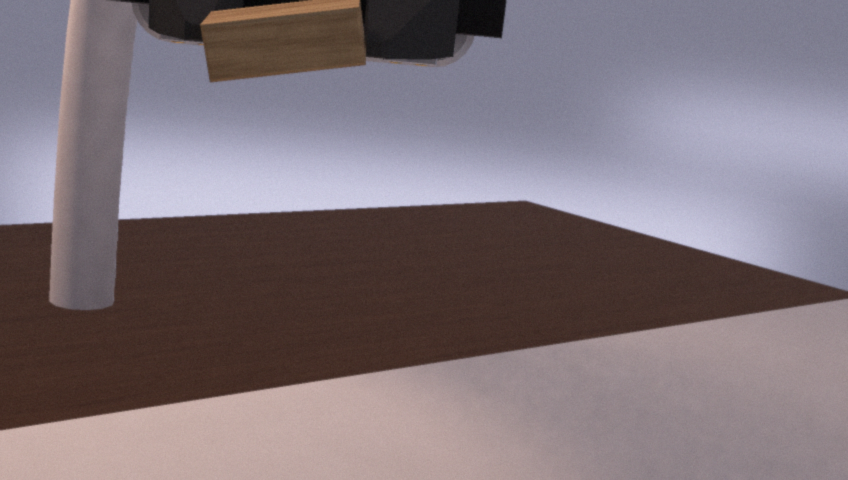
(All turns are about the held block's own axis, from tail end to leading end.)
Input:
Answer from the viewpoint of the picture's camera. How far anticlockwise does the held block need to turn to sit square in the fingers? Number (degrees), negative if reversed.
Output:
-12

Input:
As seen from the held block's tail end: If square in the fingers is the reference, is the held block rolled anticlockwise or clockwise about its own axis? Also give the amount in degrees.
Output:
12 degrees clockwise
